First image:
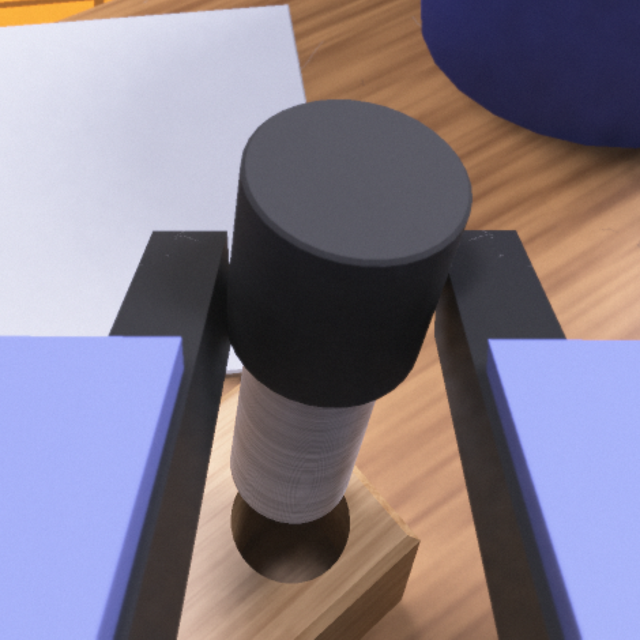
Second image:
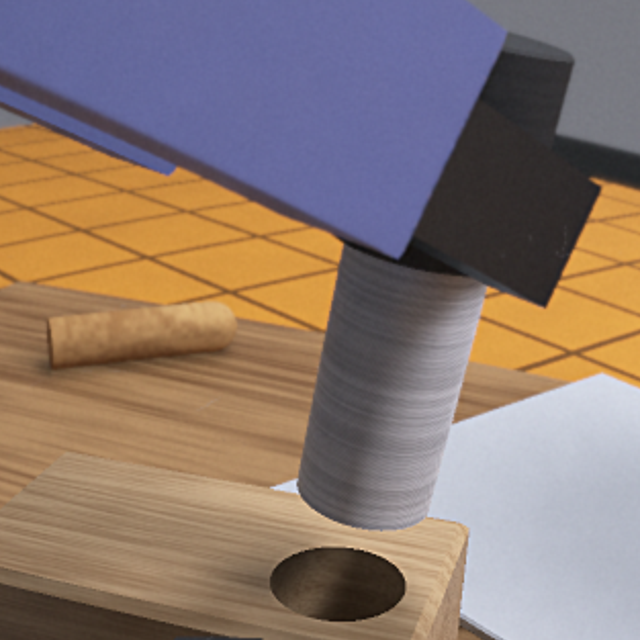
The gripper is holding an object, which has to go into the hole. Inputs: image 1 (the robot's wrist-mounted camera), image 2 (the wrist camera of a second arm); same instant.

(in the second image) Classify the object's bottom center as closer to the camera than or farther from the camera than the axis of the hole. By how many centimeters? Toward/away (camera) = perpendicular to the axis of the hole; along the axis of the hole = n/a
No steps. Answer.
0.23 cm farther
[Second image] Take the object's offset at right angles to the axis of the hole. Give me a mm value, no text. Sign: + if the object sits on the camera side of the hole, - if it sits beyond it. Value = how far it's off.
-2.3
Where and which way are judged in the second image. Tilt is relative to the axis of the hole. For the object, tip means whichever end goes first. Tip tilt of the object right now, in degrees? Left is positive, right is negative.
+8°
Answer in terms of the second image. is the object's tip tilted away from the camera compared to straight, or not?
yes
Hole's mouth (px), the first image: (290, 518)
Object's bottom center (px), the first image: (290, 462)
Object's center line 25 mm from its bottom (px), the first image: (309, 377)
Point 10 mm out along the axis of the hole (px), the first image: (290, 496)
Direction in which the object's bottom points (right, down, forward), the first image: [-0.09, 0.75, 0.66]
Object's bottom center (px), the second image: (363, 492)
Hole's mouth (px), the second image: (337, 582)
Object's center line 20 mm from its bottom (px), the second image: (391, 368)
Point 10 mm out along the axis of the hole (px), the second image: (340, 524)
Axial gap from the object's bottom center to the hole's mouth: 1.41 cm
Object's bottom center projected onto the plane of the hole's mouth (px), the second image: (359, 575)
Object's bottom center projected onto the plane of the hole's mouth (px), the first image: (290, 495)
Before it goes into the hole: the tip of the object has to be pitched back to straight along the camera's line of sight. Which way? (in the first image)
Away from the lens
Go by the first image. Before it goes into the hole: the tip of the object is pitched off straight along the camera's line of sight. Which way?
Toward the lens
